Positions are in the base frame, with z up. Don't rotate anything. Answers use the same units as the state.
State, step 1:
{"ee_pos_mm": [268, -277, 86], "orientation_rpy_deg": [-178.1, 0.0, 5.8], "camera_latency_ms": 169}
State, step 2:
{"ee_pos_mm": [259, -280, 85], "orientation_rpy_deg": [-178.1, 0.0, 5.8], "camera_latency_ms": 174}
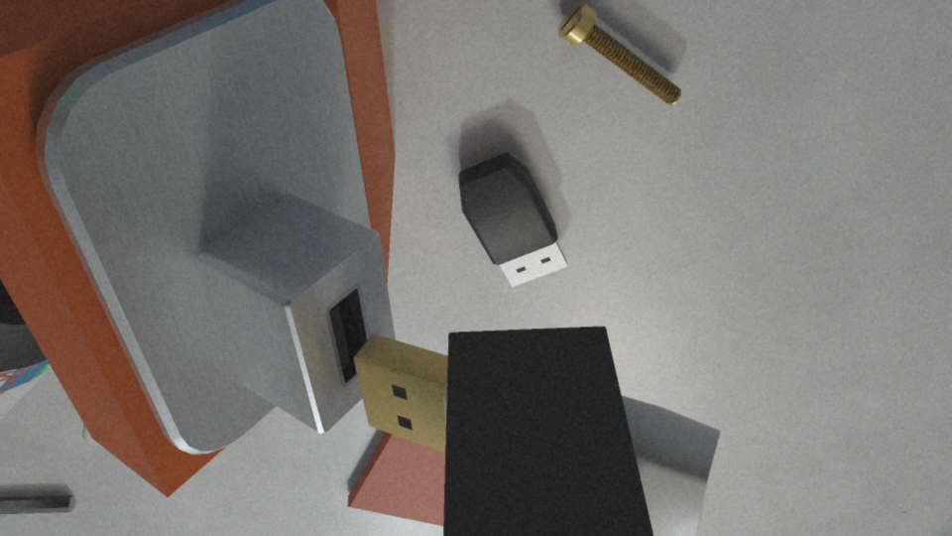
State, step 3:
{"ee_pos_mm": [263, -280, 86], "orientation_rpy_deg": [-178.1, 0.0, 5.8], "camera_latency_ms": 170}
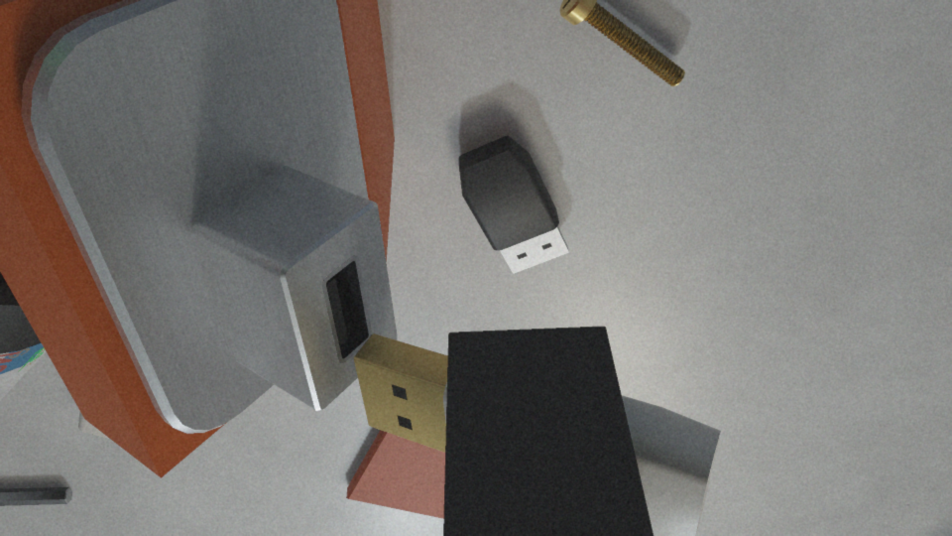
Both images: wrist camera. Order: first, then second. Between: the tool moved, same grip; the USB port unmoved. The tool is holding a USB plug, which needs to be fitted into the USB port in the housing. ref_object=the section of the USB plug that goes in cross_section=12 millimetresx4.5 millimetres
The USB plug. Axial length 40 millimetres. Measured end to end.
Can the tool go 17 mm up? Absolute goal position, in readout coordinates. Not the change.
[263, -280, 103]
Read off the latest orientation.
[-178.1, 0.0, 5.8]
